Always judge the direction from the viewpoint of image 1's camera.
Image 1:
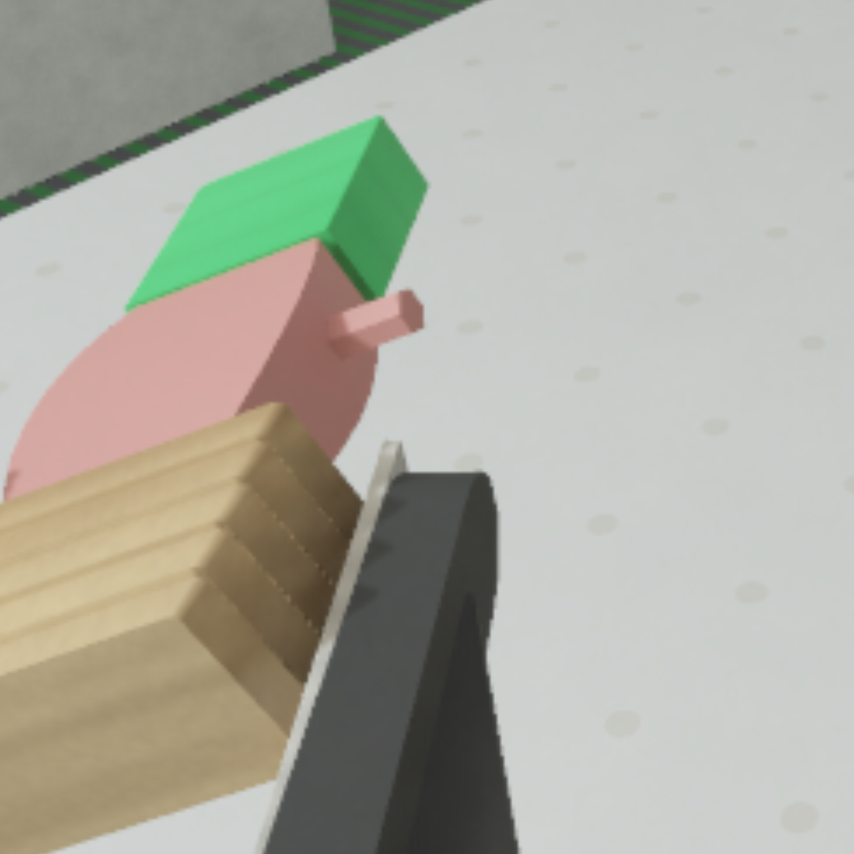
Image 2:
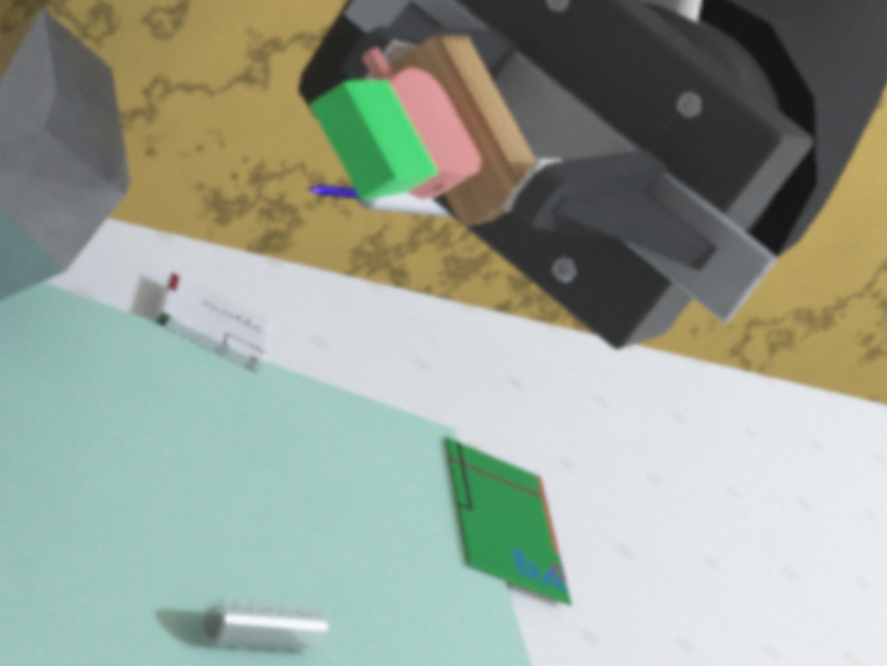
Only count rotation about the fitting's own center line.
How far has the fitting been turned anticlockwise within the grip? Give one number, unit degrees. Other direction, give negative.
22.8
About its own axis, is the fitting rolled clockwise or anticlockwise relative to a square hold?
anticlockwise
